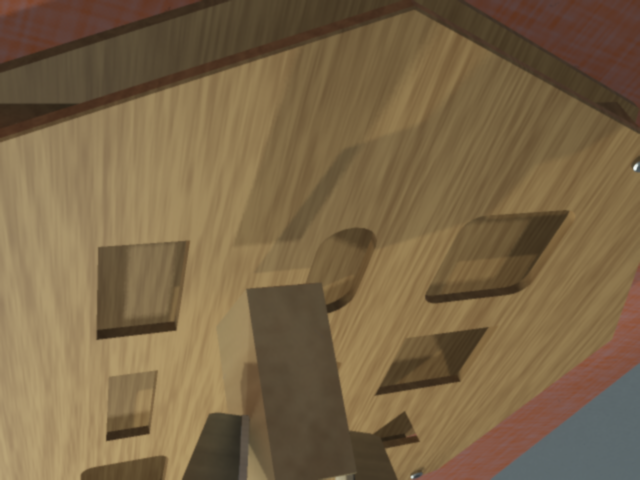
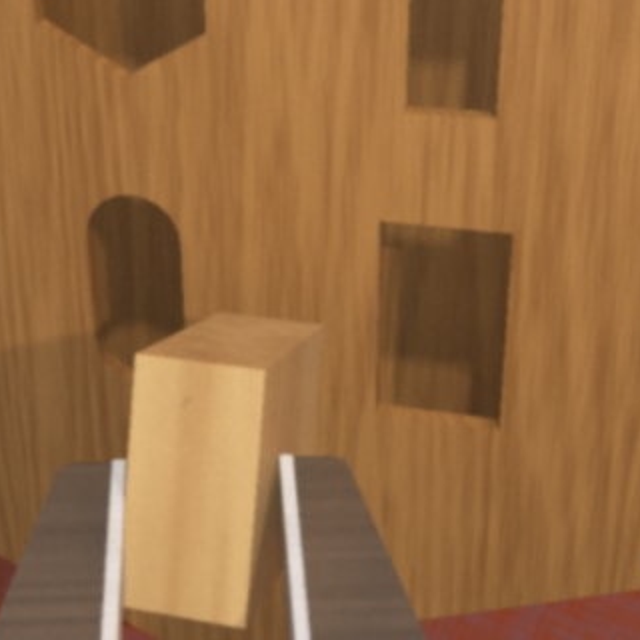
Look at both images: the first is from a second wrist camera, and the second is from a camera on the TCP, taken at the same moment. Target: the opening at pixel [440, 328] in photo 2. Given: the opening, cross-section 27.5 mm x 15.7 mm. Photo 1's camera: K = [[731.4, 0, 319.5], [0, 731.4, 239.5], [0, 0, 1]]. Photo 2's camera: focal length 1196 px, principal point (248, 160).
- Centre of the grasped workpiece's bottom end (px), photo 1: (265, 305)
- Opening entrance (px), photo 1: (140, 292)
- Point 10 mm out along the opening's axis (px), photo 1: (149, 336)
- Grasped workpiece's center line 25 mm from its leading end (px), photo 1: (288, 449)
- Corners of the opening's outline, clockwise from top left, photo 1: (98, 246), (190, 240), (176, 330), (96, 340)
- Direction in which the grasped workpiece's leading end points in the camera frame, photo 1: [-0.18, -0.94, 0.30]
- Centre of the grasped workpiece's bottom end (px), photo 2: (263, 420)
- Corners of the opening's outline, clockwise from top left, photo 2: (379, 221), (513, 233), (499, 430), (375, 413)
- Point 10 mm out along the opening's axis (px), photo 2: (430, 371)
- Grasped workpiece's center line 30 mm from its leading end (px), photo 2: (191, 488)
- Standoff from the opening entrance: 12.0 mm
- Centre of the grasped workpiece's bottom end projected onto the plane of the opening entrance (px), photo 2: (286, 367)
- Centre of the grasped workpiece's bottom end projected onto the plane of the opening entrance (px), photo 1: (249, 254)
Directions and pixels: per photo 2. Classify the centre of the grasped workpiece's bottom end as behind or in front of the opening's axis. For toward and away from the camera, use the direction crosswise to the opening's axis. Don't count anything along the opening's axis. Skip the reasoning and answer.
Behind
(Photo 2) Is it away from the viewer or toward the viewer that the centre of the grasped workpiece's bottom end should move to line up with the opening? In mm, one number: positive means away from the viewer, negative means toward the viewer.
-13.5
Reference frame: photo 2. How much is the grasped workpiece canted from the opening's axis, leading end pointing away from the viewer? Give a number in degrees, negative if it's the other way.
+21
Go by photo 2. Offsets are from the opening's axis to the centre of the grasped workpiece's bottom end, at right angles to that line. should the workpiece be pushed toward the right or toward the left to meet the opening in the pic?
toward the right
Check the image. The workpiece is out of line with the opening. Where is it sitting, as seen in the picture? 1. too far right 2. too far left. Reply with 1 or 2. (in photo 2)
2
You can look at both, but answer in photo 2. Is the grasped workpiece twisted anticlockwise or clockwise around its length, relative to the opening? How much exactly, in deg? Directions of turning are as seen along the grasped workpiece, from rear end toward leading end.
0°
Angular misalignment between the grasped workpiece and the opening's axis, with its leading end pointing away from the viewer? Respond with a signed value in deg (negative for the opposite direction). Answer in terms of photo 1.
-21
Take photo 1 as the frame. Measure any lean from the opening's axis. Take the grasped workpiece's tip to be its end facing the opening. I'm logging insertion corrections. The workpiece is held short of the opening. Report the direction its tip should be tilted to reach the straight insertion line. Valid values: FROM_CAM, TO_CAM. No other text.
FROM_CAM
